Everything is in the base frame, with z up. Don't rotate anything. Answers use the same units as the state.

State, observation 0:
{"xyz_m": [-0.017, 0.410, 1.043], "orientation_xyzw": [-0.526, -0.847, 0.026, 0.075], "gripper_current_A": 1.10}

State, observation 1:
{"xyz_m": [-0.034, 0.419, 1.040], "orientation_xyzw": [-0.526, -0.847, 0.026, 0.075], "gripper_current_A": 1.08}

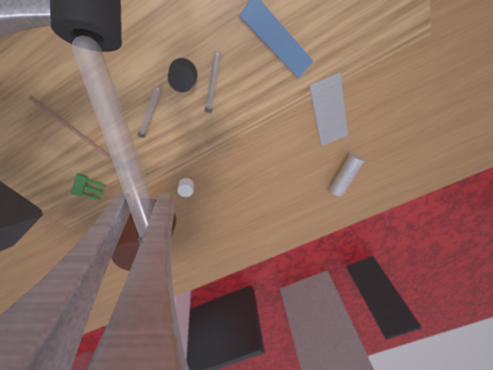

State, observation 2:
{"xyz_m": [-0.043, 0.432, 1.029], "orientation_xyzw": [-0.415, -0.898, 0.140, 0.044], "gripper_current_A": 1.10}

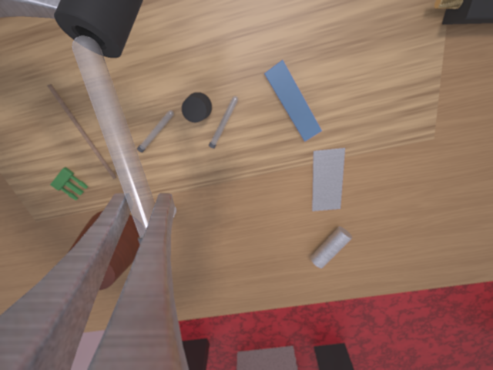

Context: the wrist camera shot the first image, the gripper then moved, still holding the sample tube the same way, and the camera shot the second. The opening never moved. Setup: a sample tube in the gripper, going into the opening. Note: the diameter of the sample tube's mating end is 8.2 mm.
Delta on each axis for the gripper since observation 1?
[-0.009, 0.013, -0.011]
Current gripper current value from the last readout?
1.10 A
